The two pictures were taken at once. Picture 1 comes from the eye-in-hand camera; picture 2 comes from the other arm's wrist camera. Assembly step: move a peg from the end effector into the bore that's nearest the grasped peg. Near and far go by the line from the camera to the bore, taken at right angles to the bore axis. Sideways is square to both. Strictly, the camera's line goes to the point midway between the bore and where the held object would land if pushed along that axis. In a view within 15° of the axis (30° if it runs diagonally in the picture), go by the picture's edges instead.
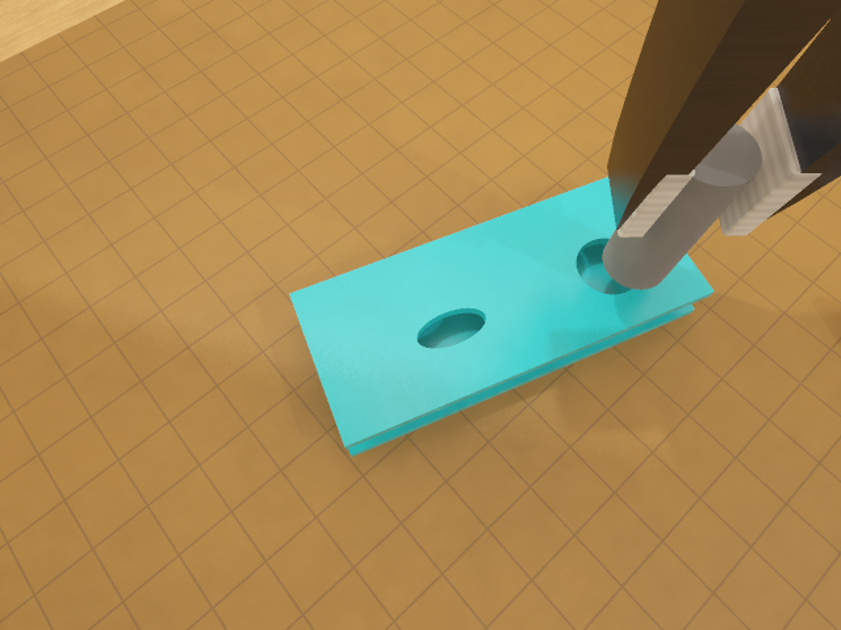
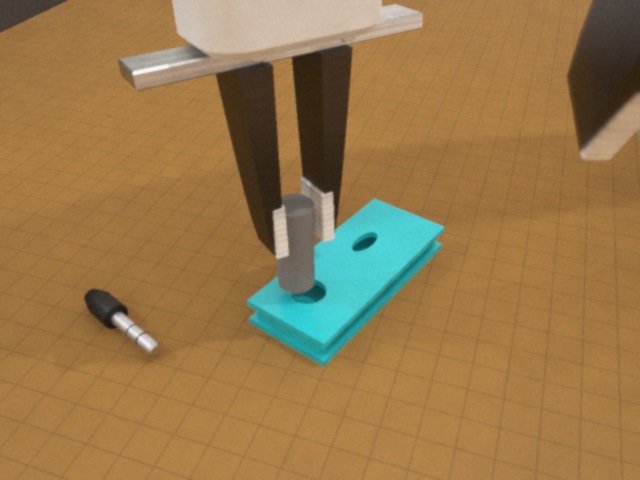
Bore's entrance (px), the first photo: (608, 265)
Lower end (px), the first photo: (635, 260)
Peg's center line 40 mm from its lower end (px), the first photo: (711, 155)
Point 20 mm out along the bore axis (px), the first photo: (635, 224)
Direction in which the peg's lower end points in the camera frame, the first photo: [0.00, 0.40, 0.91]
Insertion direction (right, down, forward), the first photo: [0.00, 0.41, 0.91]
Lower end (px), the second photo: (296, 281)
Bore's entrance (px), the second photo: (307, 290)
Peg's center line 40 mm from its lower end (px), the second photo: (294, 207)
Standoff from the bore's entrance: 6 mm
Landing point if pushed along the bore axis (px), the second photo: (296, 291)
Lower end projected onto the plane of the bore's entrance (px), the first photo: (626, 272)
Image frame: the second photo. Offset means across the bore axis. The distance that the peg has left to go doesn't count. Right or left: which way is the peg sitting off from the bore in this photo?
left
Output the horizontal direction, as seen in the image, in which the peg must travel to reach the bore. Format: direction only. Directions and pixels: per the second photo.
right
